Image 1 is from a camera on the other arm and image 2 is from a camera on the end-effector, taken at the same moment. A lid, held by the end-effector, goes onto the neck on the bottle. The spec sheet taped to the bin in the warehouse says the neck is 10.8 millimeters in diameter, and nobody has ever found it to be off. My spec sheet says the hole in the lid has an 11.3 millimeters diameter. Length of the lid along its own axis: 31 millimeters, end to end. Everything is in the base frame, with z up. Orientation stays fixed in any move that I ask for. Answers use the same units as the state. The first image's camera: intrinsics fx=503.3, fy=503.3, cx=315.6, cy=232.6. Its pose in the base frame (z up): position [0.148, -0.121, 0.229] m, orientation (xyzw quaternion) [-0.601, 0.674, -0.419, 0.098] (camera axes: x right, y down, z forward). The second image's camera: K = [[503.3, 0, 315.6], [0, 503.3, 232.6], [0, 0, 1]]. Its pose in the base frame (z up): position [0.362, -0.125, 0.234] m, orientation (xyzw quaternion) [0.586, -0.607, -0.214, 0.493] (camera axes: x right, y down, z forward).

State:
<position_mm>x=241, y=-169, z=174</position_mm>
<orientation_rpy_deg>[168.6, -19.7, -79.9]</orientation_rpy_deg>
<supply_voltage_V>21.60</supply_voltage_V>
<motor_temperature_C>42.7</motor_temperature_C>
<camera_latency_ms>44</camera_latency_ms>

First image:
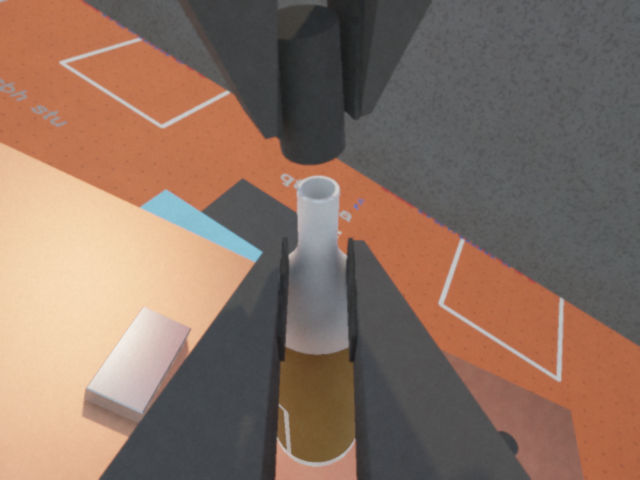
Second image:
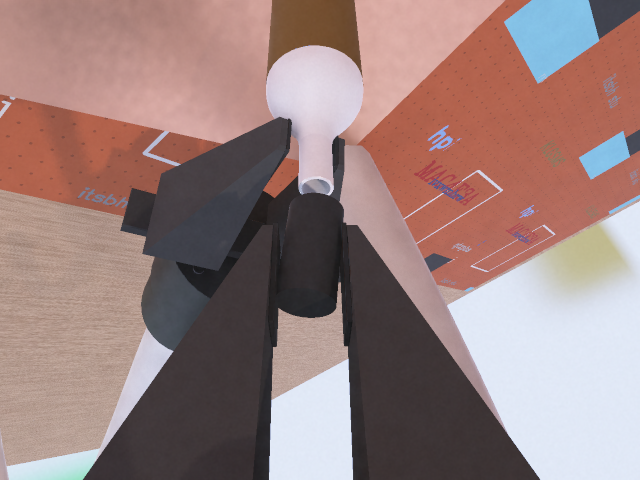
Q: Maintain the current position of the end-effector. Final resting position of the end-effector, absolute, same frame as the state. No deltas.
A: x=241, y=-169, z=174

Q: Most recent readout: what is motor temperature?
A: 42.7 C
